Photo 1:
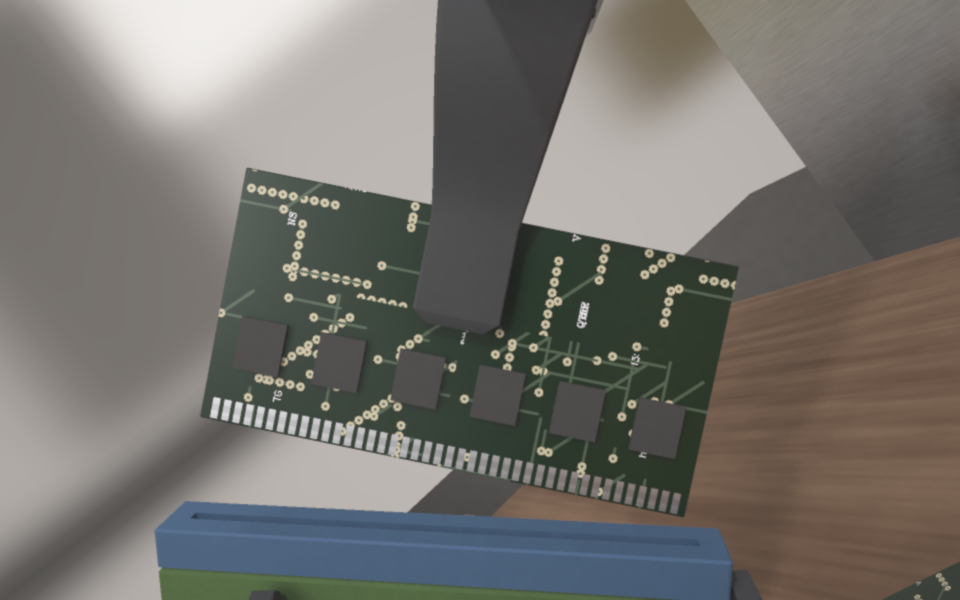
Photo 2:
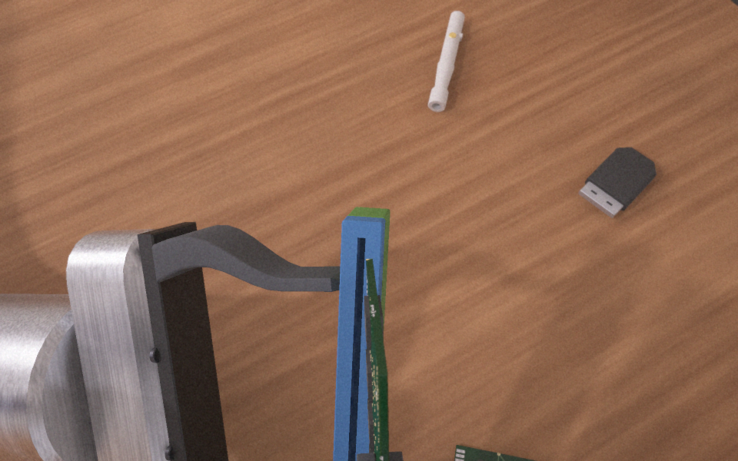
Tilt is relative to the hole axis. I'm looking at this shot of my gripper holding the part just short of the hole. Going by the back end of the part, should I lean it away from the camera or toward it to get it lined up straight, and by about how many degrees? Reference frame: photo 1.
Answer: Toward the camera, 8°
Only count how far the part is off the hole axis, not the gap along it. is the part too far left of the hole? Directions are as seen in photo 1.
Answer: no
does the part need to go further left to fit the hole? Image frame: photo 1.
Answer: yes
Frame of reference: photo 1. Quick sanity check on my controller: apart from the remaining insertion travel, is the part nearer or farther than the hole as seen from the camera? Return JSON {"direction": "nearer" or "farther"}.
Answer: {"direction": "farther"}
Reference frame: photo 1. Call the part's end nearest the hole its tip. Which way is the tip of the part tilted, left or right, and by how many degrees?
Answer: Left, 12 degrees
